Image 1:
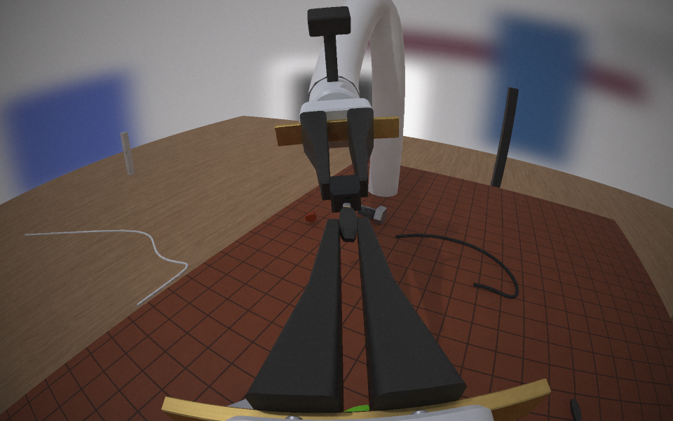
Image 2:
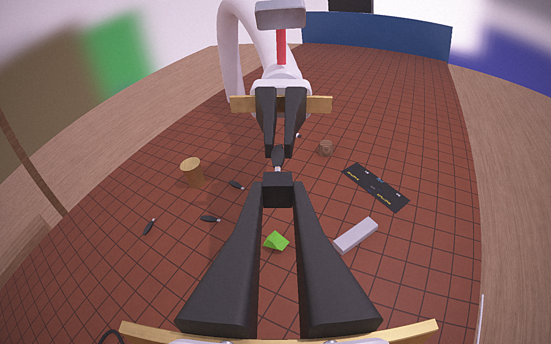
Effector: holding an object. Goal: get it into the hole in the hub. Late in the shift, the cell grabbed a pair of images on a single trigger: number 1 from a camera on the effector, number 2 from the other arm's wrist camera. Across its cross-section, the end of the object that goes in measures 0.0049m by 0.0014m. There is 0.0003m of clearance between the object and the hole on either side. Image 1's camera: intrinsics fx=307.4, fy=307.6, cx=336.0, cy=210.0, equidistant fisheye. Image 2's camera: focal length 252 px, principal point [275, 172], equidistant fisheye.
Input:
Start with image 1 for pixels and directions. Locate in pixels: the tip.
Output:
[347, 203]

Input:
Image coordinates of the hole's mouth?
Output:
[348, 198]

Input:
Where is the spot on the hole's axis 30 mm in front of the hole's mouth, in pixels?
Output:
[351, 227]

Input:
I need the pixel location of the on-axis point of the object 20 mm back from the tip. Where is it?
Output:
[347, 221]

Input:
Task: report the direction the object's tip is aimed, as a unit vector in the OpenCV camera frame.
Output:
[0.00, -0.53, 0.85]

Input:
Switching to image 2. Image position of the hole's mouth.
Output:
[275, 176]

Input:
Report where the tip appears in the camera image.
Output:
[277, 171]

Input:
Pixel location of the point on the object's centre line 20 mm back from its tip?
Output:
[277, 157]

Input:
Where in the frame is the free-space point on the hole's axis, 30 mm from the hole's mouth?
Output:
[275, 157]

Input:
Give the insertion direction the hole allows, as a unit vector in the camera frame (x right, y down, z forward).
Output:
[0.00, 0.52, -0.86]

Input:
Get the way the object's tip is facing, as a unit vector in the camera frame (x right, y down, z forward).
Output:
[-0.04, 0.60, -0.80]

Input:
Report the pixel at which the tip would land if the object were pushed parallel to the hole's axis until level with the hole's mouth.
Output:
[277, 176]

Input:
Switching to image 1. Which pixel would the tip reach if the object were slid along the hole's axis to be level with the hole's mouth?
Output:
[346, 198]

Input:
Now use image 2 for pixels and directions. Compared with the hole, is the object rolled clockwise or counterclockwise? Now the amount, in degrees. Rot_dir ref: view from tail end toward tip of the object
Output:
Unclear from this view: probably between 15° clockwise and 24° counterclockwise. I'd look again from closer, or from another side.

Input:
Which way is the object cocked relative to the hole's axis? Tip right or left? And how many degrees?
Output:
2° left

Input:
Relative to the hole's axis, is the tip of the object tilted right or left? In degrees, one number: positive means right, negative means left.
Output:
-2

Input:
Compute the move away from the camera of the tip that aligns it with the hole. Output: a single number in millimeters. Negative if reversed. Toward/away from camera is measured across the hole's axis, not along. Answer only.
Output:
0.0

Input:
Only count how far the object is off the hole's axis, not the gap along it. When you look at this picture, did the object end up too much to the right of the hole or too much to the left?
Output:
right

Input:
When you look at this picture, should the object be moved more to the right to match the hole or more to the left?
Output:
left

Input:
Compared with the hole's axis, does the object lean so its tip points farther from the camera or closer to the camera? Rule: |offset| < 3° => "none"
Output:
farther
